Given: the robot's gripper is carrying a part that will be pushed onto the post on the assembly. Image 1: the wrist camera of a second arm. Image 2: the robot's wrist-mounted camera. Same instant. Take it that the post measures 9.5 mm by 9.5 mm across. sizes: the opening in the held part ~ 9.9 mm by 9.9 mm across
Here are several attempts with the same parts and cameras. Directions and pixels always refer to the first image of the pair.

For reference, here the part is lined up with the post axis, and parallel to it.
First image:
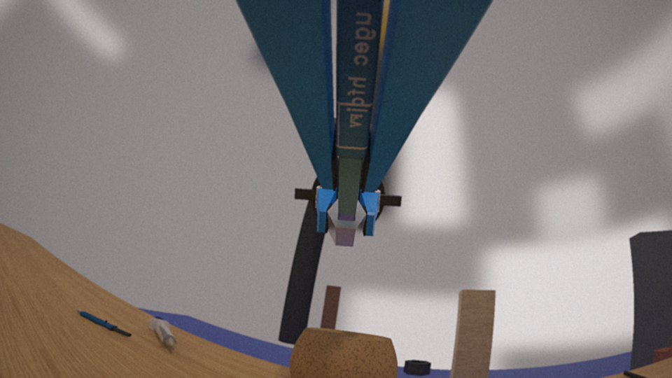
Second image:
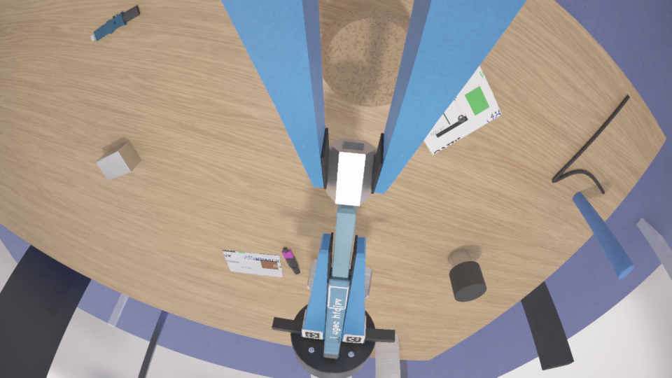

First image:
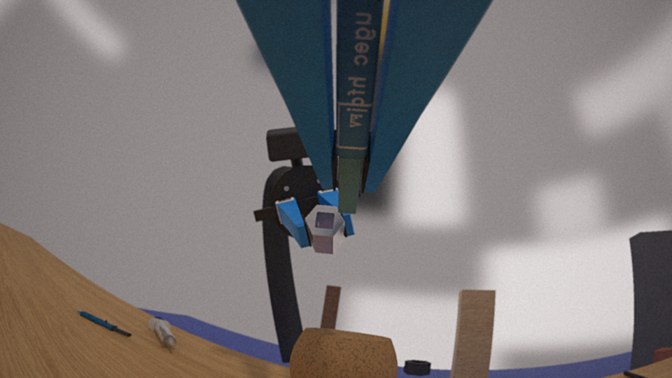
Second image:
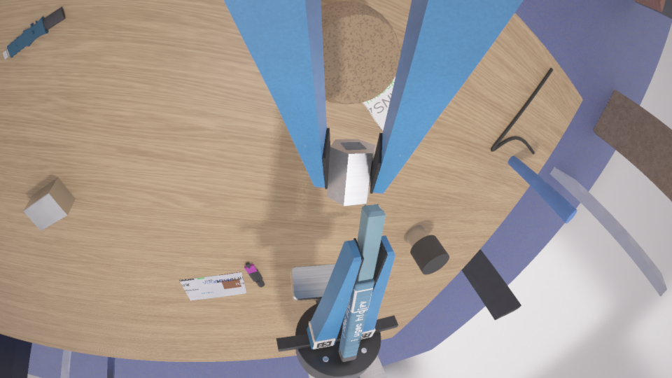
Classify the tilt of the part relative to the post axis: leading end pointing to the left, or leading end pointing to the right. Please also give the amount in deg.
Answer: 0°

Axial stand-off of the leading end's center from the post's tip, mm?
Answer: 5 mm

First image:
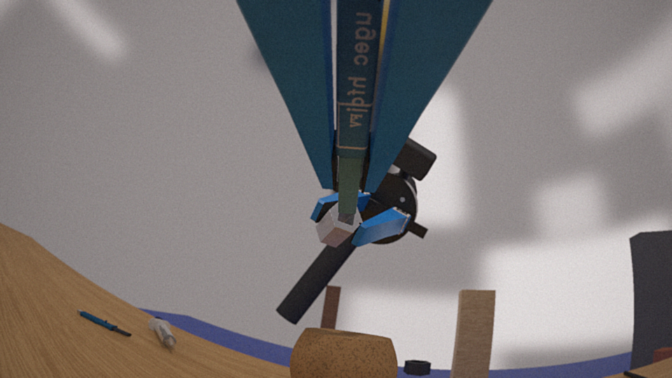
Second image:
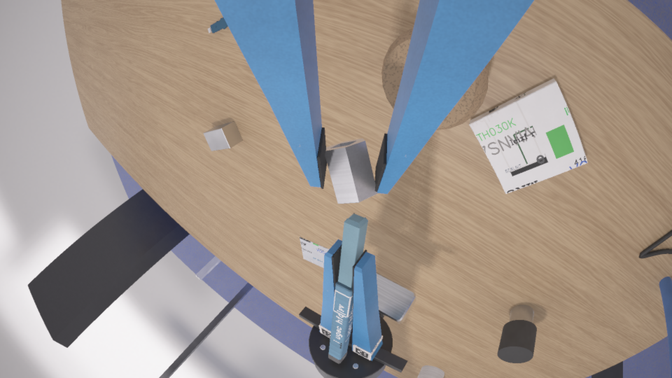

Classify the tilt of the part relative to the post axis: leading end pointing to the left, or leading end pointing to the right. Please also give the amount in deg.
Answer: right, 22°

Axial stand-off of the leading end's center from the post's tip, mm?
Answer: 14 mm
